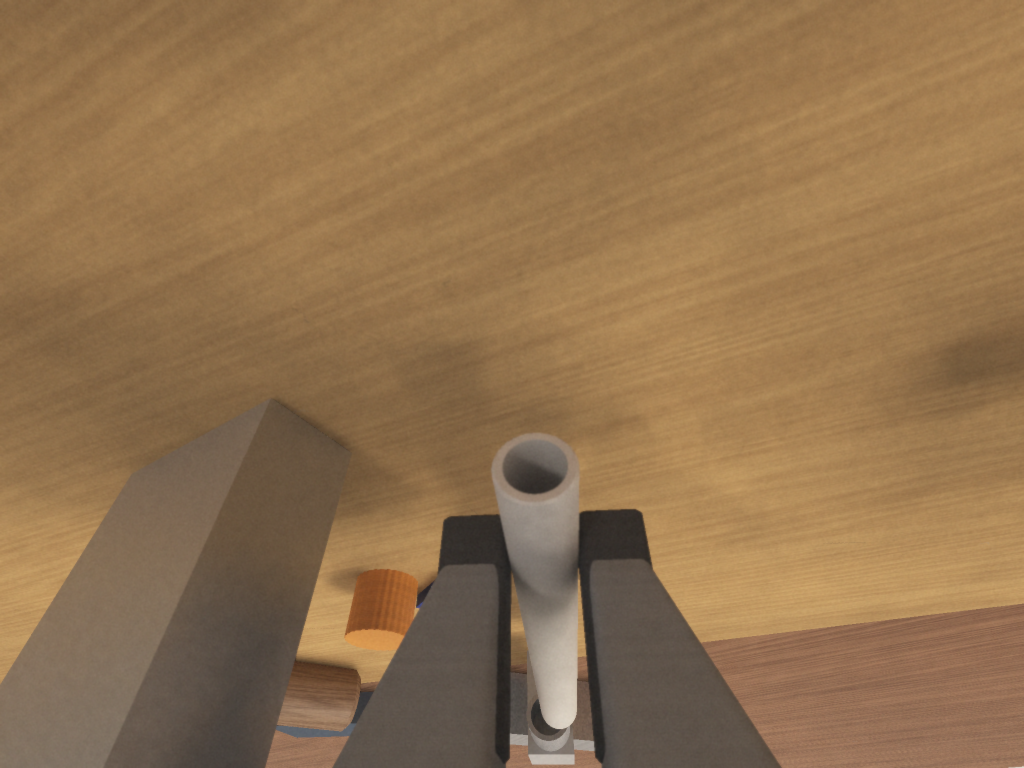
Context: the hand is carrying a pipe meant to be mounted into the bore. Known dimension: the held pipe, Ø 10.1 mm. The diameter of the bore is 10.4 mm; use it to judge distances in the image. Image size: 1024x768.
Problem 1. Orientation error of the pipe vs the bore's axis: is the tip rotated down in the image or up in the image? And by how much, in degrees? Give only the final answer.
0°

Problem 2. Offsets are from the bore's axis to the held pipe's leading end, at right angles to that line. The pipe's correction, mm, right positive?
-3.5 mm

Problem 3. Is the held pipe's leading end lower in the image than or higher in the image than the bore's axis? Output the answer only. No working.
lower
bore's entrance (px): [548, 714]
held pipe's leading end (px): [558, 707]
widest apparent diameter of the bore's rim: 41 px
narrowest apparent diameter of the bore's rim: 34 px
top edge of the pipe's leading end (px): [557, 687]
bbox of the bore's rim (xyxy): [531, 695, 565, 735]
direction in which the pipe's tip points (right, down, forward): [0.09, 0.69, 0.71]

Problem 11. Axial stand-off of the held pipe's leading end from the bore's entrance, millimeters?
Hard to tell when looking along the axis: about 6 to 25 mm. A side view would settle it.
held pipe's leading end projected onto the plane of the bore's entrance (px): [559, 718]
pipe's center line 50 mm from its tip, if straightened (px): [553, 652]
